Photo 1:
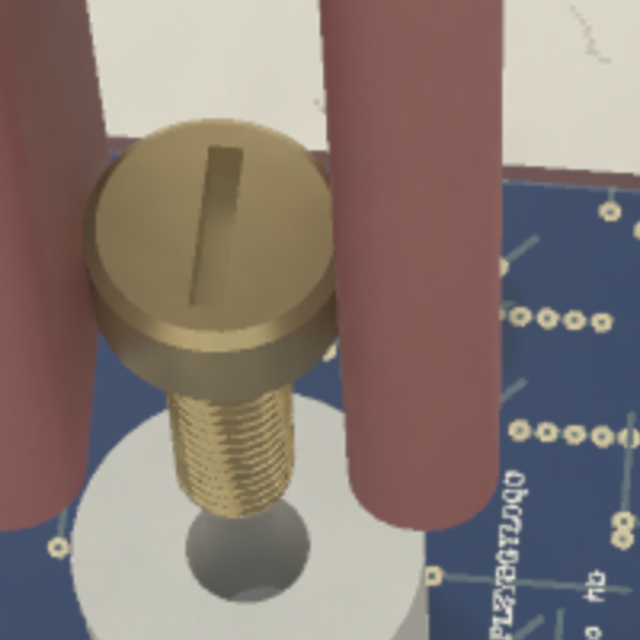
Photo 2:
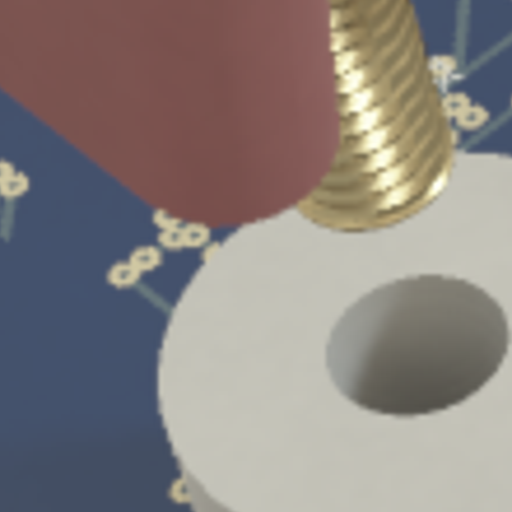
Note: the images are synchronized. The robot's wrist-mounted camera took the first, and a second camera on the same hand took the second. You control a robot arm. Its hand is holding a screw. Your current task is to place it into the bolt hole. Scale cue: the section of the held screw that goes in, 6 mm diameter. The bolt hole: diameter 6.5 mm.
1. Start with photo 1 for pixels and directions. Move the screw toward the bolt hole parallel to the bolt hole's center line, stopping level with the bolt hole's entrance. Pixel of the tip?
[249, 544]
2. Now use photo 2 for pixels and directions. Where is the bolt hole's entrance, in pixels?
[417, 344]
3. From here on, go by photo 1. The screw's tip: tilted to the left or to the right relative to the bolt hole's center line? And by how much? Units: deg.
3° left
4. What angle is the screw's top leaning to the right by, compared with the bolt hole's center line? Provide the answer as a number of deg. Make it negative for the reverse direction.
3
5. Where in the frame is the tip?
[235, 466]
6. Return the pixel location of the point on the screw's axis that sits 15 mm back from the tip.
[223, 317]
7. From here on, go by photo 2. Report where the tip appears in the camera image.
[370, 169]
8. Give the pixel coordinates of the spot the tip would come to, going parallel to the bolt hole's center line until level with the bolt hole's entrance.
[417, 347]
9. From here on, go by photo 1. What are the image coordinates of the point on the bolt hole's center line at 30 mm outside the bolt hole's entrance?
[193, 252]
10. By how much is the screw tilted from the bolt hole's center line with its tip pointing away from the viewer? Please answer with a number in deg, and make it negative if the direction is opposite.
1
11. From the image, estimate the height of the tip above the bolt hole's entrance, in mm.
9
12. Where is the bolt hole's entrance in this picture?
[247, 546]
